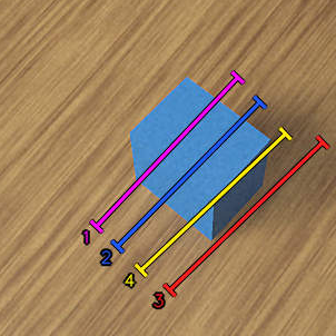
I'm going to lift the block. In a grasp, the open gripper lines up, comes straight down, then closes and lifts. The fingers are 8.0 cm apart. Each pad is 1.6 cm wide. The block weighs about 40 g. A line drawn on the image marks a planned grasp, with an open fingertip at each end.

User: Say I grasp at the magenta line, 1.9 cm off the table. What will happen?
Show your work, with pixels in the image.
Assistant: Open fingertips: (96, 226) and (237, 77)
Way in: clear.
The fingers overlap it by 2.0 cm from their tips.
Width at the pads: 3.0 cm
Once gripped, the pads press on it head-on.
Weight: about 40 g
Center of mass: (199, 160), 1.4 cm horizontally from the middle of where it's gripped
The pads can hold that.
Answer: It's held firmly, and lifts cleanly.
